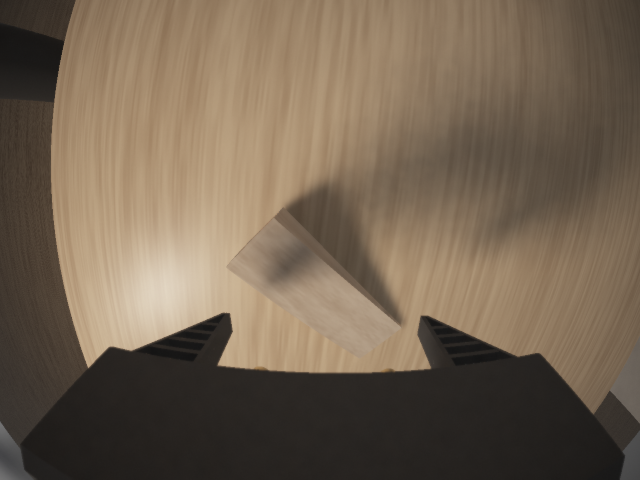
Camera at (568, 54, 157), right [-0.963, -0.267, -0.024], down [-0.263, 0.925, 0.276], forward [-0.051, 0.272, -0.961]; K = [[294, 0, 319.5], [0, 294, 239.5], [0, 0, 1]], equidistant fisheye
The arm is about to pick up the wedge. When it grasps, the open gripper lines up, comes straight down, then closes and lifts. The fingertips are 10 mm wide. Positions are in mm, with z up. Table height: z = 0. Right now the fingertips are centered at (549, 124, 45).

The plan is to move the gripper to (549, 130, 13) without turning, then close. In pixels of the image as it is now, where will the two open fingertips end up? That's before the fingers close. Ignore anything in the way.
(245, 300) and (399, 302)

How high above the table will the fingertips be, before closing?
13 mm

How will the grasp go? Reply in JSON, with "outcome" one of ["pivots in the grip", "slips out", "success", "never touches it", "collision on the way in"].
{"outcome": "slips out"}
